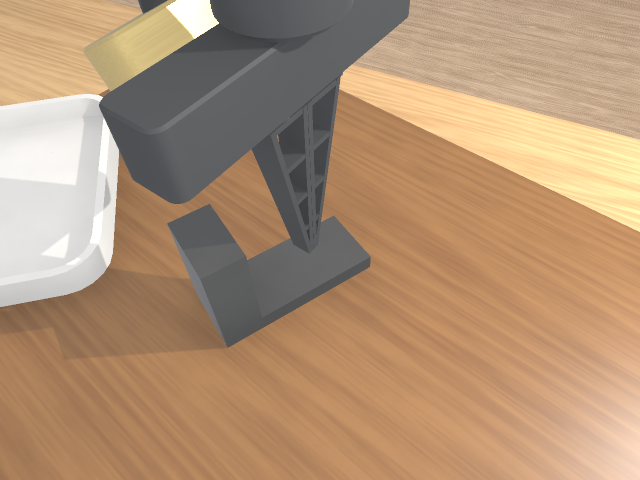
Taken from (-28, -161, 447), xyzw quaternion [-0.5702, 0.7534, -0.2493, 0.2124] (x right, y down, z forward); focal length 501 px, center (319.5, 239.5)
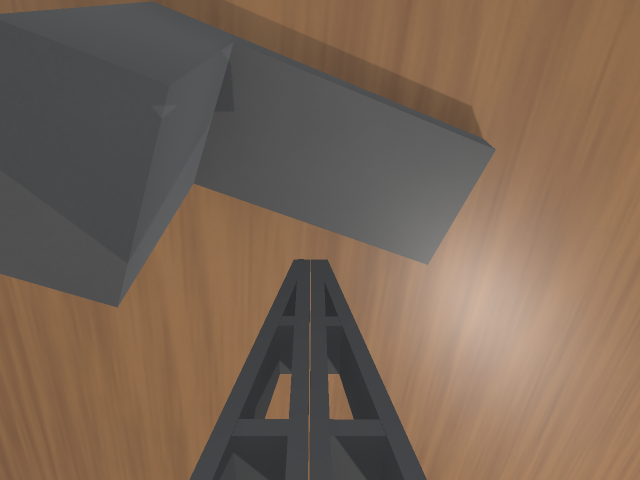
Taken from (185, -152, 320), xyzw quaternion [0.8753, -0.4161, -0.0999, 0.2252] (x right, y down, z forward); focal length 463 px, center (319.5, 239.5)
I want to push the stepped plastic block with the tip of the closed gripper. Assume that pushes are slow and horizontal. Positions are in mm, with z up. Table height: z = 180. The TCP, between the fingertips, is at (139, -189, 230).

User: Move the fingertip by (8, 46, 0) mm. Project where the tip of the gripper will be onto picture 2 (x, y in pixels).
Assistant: (154, 131)

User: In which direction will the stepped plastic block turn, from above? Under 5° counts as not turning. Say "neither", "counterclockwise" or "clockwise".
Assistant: neither

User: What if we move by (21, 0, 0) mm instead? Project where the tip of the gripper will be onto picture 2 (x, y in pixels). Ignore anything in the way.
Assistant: (371, 215)
